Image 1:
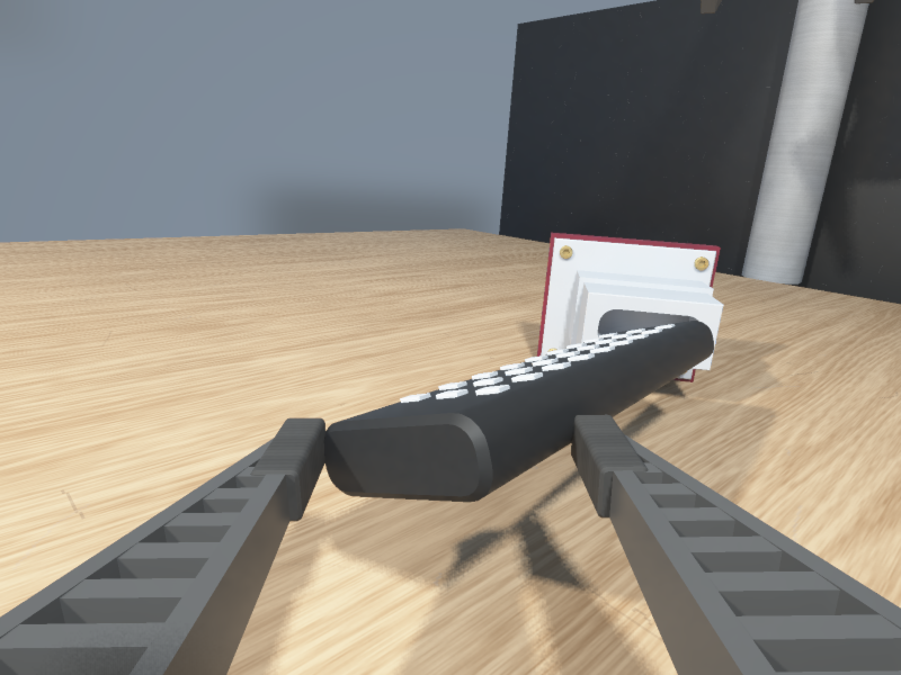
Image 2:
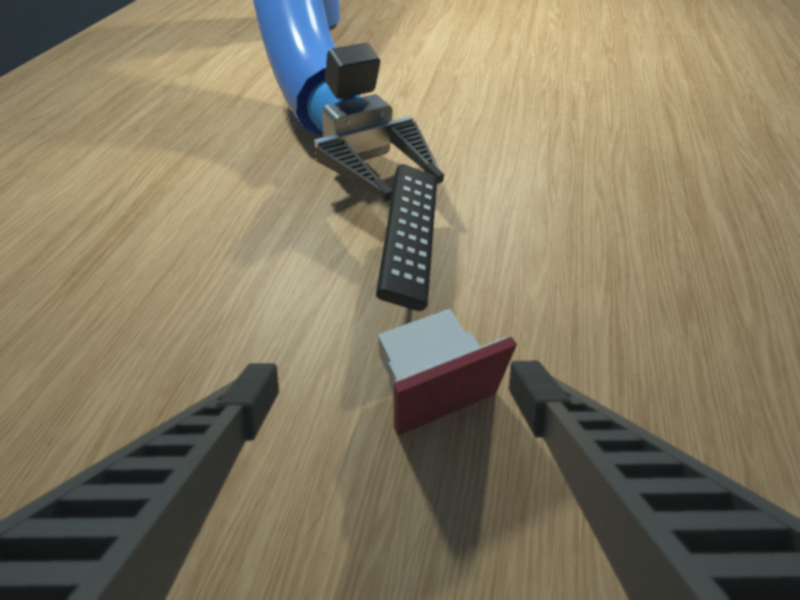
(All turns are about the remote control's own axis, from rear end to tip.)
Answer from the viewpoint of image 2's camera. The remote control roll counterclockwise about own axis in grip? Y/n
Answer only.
no
